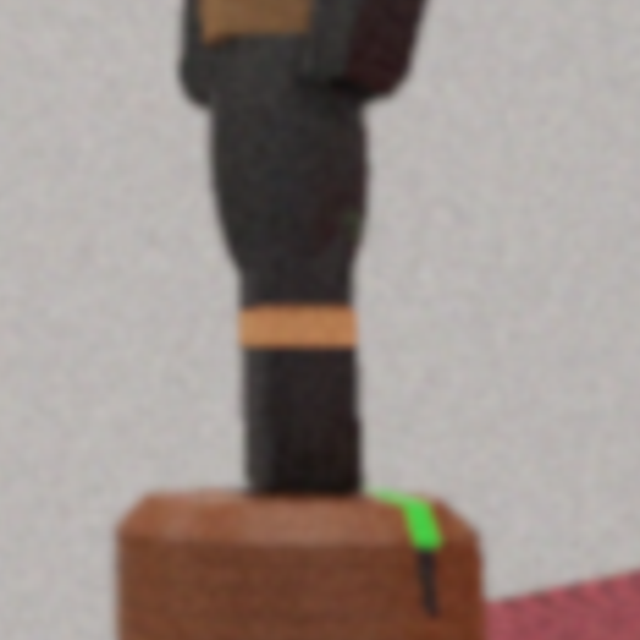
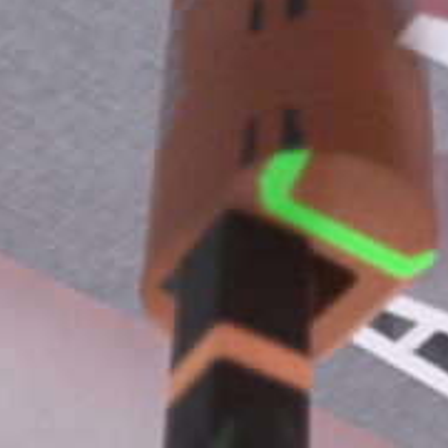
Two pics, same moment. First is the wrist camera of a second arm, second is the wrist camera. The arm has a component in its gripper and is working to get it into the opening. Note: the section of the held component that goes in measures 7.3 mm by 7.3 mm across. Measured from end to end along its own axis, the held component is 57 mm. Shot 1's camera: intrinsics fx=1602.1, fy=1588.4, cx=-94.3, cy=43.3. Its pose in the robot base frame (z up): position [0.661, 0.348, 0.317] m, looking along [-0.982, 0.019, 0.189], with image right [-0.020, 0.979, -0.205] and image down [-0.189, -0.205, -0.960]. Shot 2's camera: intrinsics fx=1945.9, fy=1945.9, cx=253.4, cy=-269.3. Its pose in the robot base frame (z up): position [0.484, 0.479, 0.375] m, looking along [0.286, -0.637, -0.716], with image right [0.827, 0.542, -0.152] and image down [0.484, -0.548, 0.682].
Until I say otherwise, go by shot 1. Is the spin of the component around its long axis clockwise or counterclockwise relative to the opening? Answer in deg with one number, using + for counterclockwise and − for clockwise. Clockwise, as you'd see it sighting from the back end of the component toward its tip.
4
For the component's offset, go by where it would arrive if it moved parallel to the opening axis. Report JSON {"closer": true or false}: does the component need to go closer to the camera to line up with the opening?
{"closer": true}
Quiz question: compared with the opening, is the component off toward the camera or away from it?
Away from it
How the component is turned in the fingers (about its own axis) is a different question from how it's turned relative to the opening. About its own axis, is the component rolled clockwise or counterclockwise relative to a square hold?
clockwise
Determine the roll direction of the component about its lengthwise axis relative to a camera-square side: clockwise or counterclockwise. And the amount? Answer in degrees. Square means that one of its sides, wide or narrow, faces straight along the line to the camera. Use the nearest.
counterclockwise, 16°
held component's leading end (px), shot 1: (303,487)
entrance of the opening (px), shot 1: (300,495)
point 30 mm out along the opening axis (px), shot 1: (281,74)
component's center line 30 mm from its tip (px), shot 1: (285,82)
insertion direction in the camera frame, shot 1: [0.00, 0.98, -0.19]
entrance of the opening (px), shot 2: (286,283)
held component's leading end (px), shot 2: (245,251)
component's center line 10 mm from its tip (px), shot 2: (239,368)
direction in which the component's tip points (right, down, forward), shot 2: [0.04, -0.55, 0.83]
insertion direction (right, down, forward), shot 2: [0.04, -0.55, 0.83]
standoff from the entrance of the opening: 0.2 mm
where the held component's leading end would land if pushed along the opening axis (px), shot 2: (245,249)
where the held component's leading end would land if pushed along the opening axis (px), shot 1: (303,489)
